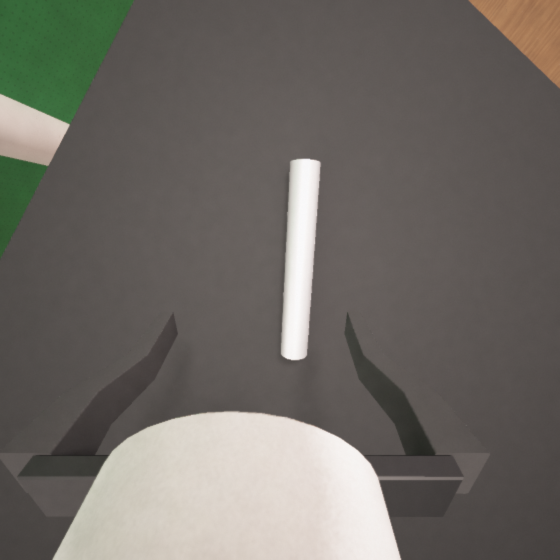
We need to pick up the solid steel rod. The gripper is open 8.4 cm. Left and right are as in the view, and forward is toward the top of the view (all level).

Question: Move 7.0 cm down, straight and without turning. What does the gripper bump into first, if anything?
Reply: The table

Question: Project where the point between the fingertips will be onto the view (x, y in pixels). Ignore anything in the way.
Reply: (267, 288)

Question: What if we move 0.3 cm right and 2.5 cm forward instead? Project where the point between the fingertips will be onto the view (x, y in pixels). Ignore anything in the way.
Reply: (265, 273)

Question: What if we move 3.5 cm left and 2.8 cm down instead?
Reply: (204, 306)

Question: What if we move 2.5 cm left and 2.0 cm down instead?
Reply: (218, 310)

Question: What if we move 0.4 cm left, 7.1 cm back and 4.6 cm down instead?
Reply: (261, 393)

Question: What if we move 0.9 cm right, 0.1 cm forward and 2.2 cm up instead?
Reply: (278, 341)

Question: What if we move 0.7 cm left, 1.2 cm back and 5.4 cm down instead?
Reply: (256, 310)

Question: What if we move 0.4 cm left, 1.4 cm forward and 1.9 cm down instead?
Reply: (255, 286)

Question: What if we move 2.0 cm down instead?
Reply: (263, 310)
